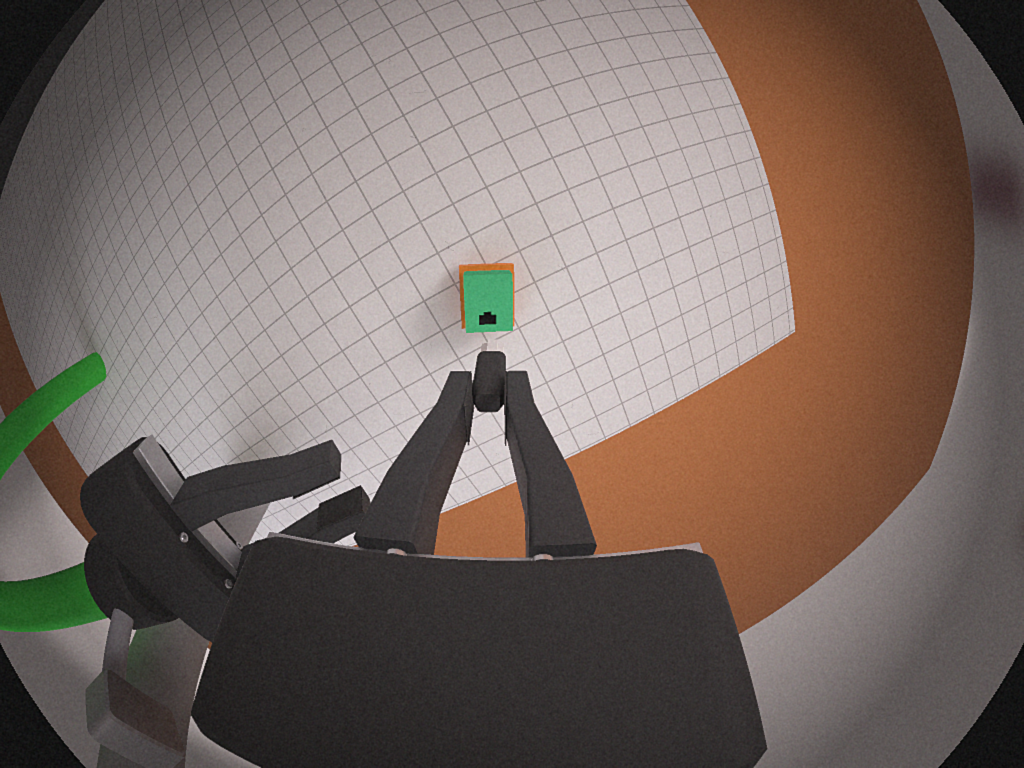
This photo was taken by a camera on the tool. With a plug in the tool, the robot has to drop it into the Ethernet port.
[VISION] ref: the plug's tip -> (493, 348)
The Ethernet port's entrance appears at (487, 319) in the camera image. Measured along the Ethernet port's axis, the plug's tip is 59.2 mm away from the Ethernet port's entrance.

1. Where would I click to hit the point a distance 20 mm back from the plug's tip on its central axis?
(491, 367)
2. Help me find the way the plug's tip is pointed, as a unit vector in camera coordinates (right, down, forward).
[0.00, -0.55, 0.83]
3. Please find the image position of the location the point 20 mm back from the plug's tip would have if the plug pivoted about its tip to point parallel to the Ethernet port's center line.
(495, 362)
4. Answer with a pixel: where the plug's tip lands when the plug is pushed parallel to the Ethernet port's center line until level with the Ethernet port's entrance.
(488, 320)
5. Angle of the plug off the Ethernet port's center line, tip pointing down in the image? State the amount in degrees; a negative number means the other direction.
-8.7
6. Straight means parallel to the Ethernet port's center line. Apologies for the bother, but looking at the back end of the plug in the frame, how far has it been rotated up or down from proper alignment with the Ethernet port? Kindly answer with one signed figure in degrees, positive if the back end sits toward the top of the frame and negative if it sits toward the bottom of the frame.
-8.7°
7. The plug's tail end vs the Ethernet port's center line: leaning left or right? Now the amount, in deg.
5.9° left
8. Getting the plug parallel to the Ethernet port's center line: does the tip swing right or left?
Left
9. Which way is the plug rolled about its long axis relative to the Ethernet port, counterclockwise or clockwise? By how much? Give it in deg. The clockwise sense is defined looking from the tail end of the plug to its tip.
0.0°
